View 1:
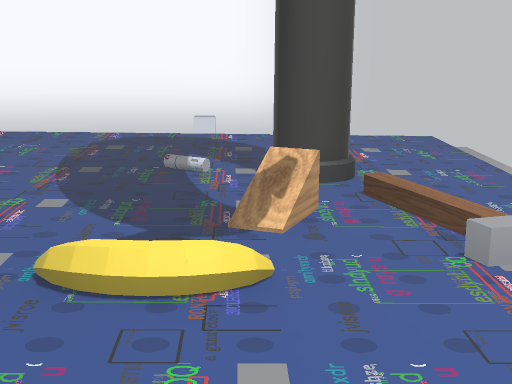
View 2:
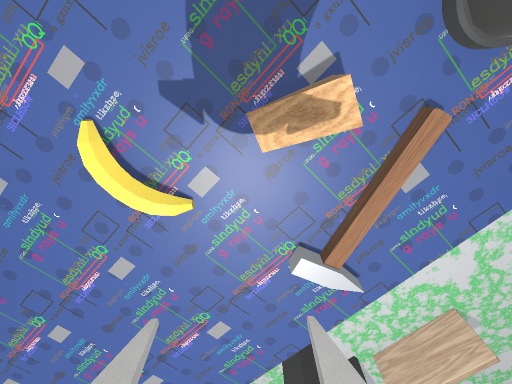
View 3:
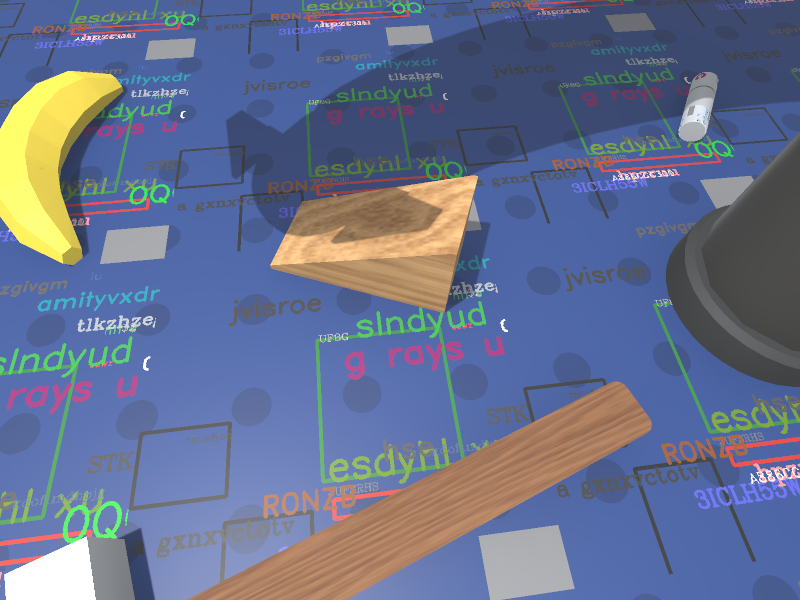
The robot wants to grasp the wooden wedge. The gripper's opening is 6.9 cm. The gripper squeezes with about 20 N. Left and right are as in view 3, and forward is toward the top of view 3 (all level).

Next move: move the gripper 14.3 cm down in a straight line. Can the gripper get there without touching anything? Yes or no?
Yes
